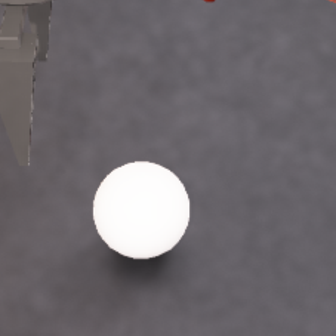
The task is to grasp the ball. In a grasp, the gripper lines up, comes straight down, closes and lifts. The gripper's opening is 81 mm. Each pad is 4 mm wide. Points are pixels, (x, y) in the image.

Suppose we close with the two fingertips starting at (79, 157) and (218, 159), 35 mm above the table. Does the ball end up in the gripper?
No.
